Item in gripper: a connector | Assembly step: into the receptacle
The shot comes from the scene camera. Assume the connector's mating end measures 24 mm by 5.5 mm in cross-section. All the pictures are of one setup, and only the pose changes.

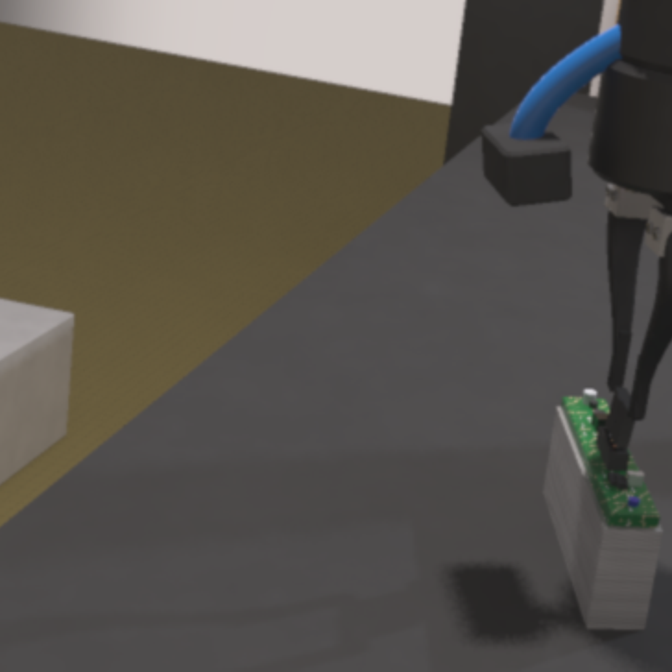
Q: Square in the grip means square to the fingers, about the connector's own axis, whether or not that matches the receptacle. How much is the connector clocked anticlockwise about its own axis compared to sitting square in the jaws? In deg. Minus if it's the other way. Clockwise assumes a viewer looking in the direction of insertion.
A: -6
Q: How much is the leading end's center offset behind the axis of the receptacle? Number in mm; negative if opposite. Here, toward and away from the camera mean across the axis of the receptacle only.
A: -2.7
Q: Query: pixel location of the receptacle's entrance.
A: (613, 439)
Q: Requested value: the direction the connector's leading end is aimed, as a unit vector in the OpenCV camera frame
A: [-0.26, 0.94, 0.21]

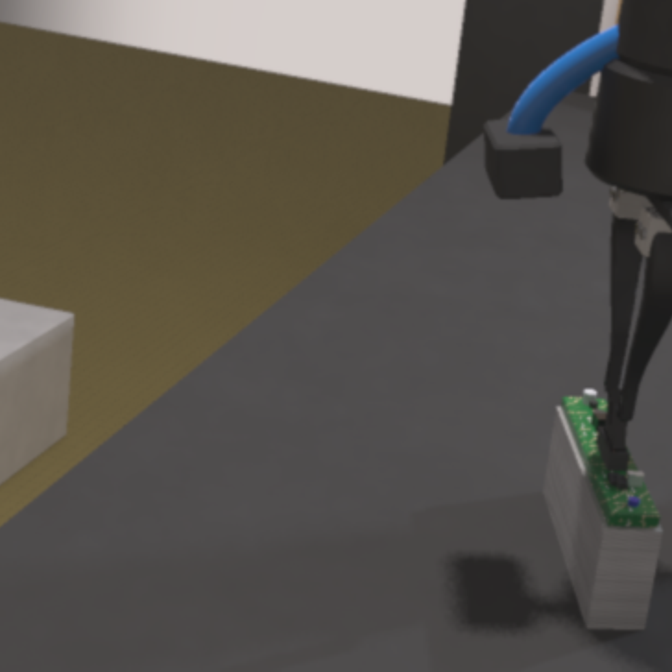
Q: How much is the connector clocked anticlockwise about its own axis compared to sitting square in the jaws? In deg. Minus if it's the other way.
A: -3
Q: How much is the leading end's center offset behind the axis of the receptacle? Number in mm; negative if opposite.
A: -2.2
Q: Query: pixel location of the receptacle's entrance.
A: (613, 439)
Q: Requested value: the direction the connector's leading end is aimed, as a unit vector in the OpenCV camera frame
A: [-0.08, 0.97, 0.24]
